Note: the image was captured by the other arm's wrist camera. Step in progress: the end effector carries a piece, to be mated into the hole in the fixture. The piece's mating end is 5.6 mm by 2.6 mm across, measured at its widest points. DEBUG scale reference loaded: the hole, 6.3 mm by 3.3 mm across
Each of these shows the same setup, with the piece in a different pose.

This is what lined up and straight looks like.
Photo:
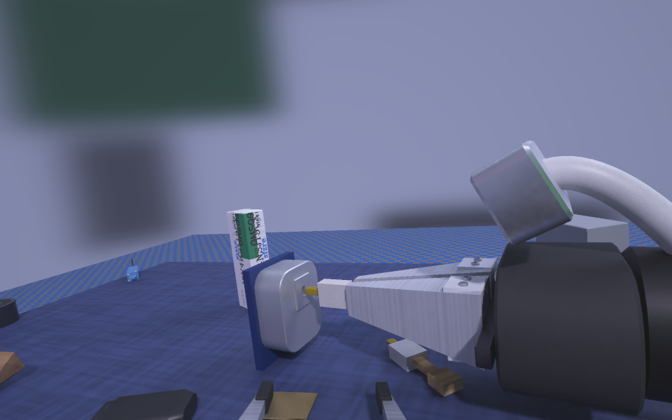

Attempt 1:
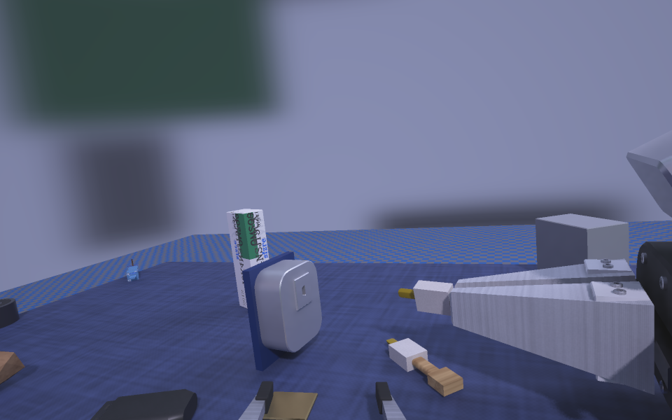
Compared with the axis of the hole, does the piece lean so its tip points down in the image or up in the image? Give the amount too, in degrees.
up, 2 deg
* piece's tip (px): (399, 293)
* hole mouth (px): (303, 290)
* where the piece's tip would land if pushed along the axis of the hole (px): (312, 286)

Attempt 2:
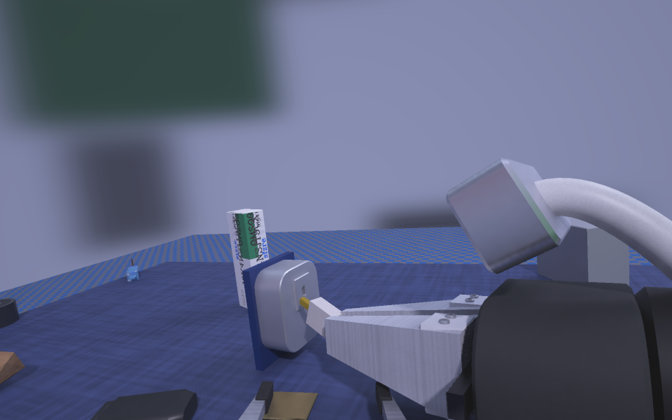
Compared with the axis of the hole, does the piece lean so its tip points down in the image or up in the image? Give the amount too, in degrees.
up, 23 deg
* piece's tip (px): (300, 300)
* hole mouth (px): (303, 290)
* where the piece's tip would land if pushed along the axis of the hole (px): (293, 299)

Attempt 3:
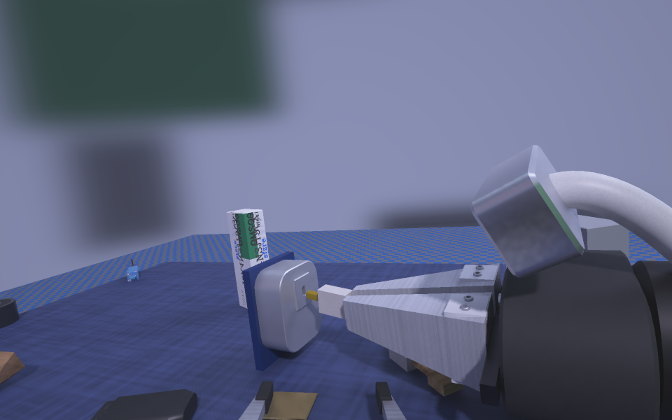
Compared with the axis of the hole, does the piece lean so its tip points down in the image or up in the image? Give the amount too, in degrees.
up, 6 deg
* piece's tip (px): (307, 294)
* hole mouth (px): (303, 290)
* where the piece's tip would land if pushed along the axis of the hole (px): (301, 294)

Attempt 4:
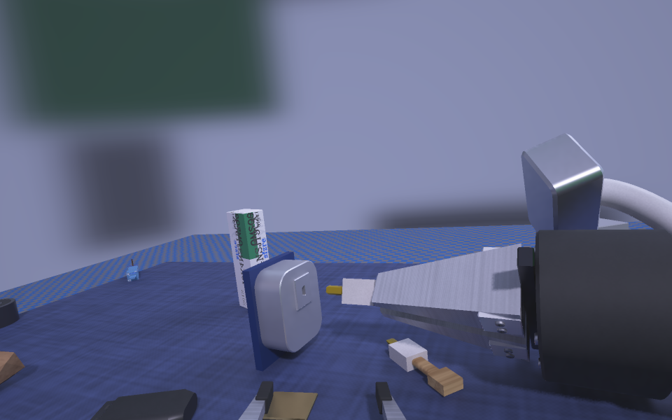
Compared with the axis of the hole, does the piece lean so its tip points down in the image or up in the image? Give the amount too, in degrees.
down, 1 deg
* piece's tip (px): (326, 289)
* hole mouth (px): (303, 290)
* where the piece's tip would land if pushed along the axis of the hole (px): (303, 288)

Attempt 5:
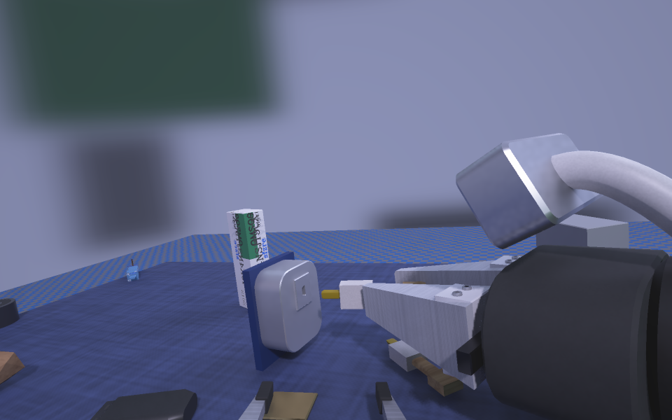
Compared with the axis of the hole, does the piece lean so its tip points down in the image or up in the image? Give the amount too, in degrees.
down, 6 deg
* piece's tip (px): (321, 295)
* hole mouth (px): (303, 290)
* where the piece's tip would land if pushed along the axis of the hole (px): (300, 293)

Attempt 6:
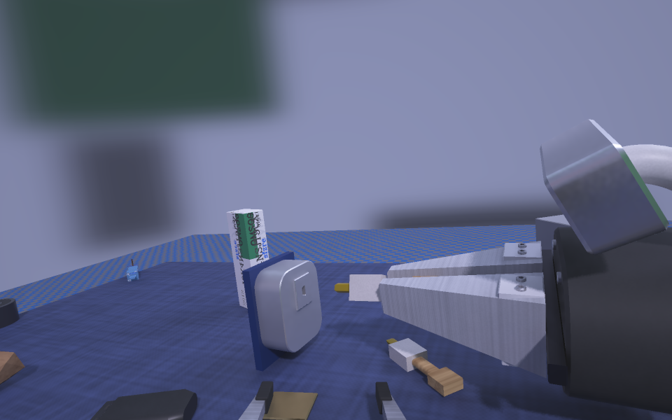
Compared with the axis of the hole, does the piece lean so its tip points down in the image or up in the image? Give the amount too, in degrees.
down, 3 deg
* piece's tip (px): (335, 287)
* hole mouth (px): (303, 290)
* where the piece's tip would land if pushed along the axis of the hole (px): (301, 285)

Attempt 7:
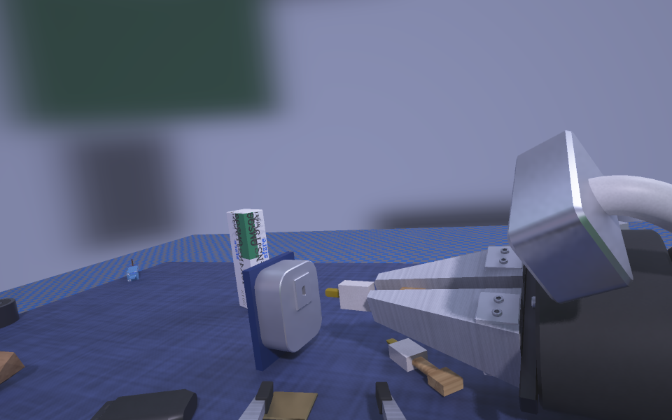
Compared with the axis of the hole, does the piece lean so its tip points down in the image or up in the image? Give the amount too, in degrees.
0 deg
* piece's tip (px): (325, 292)
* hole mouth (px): (303, 290)
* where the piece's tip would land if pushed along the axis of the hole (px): (303, 291)
